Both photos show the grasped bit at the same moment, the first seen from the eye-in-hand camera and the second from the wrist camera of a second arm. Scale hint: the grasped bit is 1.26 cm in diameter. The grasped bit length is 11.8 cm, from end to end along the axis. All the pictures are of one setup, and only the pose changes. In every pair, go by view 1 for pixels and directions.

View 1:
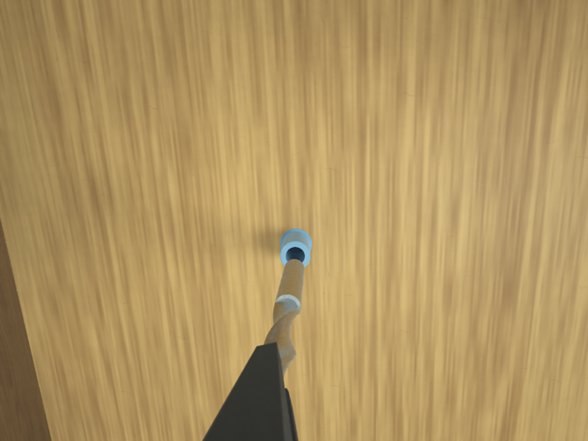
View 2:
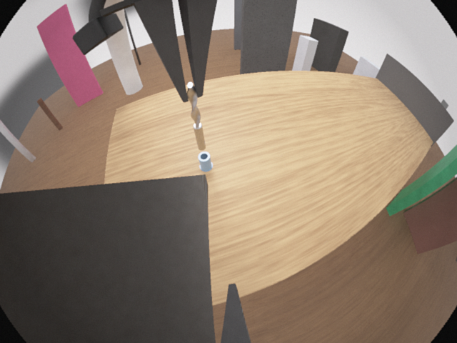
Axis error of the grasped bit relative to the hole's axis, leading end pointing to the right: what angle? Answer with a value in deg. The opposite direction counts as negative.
3
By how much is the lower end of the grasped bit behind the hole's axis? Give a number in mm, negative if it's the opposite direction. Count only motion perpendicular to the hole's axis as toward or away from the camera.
0.0
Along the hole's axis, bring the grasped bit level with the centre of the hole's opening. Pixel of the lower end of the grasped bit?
[295, 256]
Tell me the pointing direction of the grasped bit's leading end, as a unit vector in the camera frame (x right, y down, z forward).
[0.07, -0.21, 0.98]

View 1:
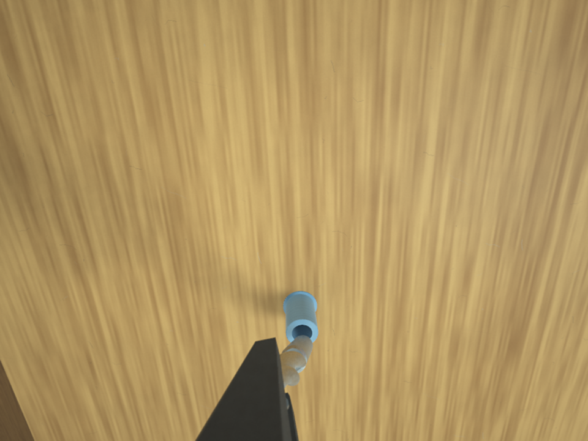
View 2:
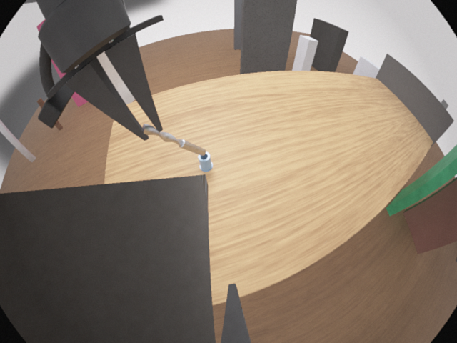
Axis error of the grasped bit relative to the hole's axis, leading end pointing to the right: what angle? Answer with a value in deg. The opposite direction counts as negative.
5
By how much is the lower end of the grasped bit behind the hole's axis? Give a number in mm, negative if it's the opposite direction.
0.4
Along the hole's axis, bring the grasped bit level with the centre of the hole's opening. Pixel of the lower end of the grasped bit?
[302, 333]
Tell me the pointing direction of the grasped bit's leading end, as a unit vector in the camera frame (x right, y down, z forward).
[0.11, 0.25, 0.96]

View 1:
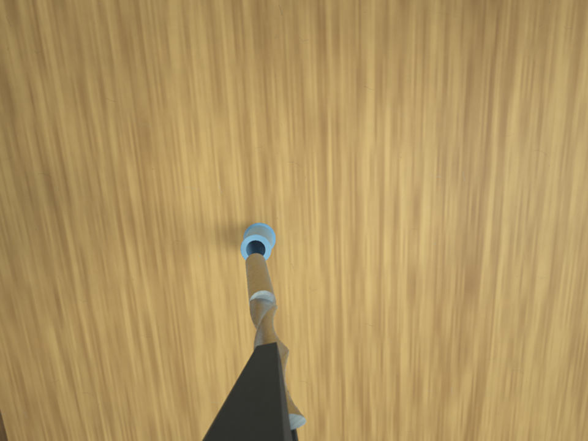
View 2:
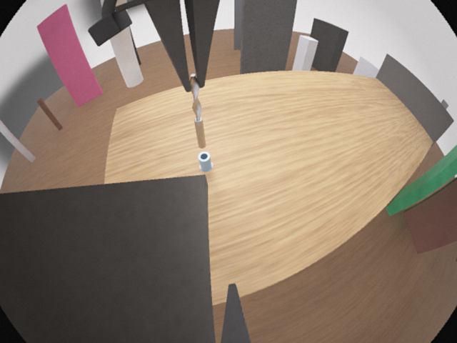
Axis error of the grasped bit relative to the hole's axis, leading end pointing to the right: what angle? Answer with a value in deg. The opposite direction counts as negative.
-10
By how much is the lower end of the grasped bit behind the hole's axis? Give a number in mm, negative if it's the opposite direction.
0.1
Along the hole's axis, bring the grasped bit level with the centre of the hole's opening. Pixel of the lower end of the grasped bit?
[259, 250]
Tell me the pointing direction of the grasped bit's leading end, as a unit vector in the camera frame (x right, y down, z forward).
[-0.18, -0.24, 0.95]

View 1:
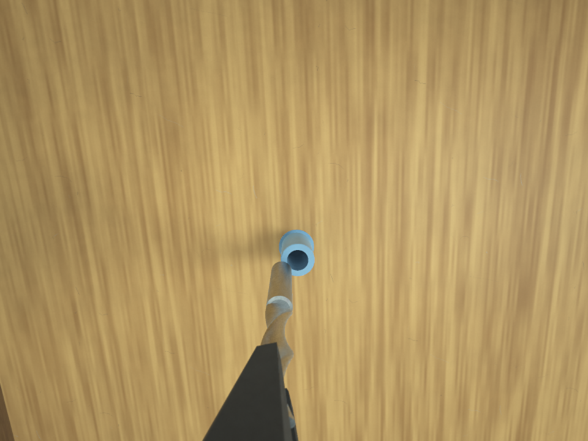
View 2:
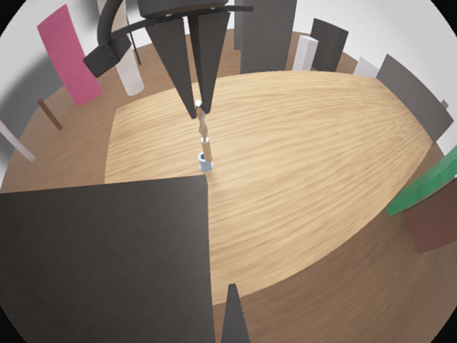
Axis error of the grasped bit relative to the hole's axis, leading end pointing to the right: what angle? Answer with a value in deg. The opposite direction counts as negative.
0
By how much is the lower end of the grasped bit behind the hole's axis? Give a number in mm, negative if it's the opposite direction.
6.2
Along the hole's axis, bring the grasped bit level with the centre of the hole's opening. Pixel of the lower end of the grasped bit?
[281, 269]
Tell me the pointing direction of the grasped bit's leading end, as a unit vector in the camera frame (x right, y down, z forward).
[-0.02, -0.19, 0.98]

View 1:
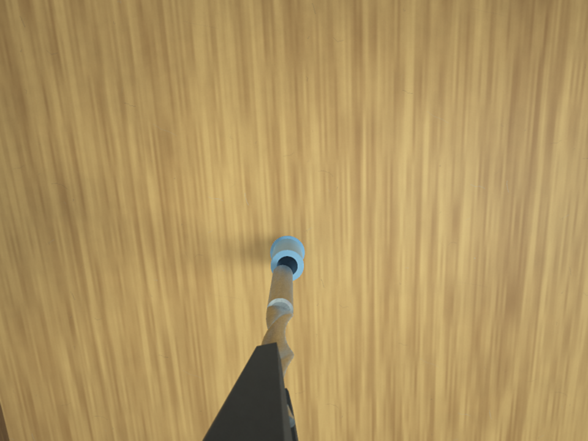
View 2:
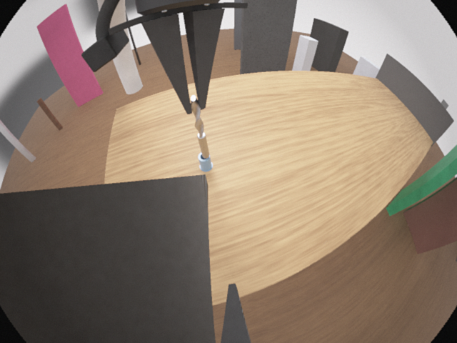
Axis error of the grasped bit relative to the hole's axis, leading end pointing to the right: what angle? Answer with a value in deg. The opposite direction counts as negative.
0
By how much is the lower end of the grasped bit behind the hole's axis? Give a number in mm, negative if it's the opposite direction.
3.7
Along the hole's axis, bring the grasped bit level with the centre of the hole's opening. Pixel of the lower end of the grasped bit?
[282, 271]
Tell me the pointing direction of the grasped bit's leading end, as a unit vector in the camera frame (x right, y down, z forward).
[-0.01, -0.17, 0.99]
